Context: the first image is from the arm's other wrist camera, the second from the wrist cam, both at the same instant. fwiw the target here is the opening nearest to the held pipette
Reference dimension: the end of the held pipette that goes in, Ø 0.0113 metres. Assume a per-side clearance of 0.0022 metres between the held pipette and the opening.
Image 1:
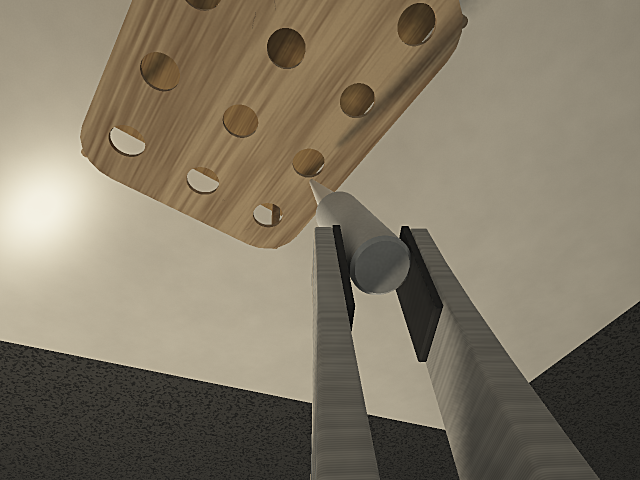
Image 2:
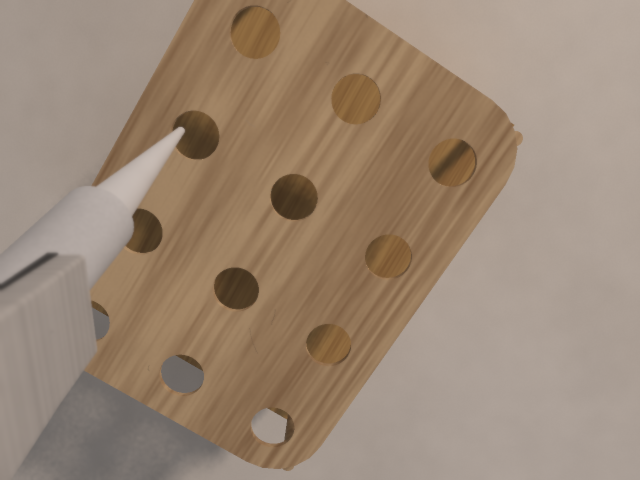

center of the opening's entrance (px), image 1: [308, 163]
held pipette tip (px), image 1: [311, 181]
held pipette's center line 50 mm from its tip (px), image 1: [336, 211]
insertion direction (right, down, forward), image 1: [-0.06, -0.63, 0.77]
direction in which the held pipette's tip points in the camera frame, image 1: [-0.19, -0.34, 0.92]
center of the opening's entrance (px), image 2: [194, 135]
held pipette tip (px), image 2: [181, 130]
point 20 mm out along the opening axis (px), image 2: [178, 138]
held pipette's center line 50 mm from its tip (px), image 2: [104, 211]
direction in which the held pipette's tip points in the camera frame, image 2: [0.12, -0.52, 0.85]
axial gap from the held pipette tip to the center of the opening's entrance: 13 mm
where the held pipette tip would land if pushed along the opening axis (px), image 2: [191, 129]
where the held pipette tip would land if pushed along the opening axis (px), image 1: [310, 167]
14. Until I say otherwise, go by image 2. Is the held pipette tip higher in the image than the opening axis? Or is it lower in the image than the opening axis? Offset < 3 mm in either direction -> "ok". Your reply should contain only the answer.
ok
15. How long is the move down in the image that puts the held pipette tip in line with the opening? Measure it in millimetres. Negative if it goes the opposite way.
2
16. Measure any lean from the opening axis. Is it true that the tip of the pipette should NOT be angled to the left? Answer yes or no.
no
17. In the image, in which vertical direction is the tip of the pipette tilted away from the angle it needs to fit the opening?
Up
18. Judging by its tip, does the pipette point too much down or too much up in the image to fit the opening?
up
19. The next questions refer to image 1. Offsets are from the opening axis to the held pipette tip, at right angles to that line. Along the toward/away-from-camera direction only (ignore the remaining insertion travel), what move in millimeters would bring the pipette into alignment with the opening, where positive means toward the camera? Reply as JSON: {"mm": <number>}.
{"mm": 2}
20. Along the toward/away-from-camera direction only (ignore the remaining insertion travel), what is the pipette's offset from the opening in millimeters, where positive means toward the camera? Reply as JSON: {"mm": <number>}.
{"mm": -2}
